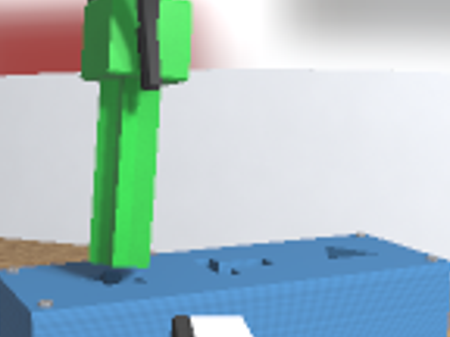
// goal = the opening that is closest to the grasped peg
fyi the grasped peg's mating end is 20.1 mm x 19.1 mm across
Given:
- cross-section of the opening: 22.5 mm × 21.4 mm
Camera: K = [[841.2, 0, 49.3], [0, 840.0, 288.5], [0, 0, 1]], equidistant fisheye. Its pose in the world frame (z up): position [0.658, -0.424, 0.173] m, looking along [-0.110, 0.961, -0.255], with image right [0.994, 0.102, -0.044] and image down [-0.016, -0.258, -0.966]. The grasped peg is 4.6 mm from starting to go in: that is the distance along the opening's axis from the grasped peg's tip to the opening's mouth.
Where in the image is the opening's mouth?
x=116, y=277

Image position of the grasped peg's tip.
x=121, y=264

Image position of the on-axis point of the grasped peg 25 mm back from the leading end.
x=126, y=187

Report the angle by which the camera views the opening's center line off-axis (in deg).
76

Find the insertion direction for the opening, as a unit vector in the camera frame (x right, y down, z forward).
[0.04, 0.97, 0.25]

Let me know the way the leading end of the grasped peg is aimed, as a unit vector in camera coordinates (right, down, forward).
[-0.06, 0.99, 0.14]

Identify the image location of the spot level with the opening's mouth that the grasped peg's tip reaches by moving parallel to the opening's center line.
x=121, y=278

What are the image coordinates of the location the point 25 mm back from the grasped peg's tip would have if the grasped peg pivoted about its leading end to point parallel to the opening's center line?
x=118, y=188

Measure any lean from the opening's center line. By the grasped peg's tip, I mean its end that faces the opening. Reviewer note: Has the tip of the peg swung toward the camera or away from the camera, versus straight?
The tip has swung 7° toward the camera.

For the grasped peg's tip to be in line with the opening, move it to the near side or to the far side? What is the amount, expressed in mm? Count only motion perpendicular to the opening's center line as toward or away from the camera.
Hard to tell from this view: somewhere between 10.0 mm to the near side and 8.0 mm to the far side. I'd look again from closer, or from another side.

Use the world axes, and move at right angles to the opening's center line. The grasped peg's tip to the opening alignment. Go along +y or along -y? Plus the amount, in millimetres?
Can't tell exactly from this view: somewhere between 10.0 mm -y and 8.0 mm +y. I'd look again from closer, or from another side.

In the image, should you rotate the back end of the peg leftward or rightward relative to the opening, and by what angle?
Leftward, 5°

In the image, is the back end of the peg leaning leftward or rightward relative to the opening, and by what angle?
Rightward, 5°

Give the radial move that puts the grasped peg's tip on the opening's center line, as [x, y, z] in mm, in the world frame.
[-1.6, 1.5, 0.0]

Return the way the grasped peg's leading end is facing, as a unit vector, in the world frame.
[-0.09, -0.13, -0.99]
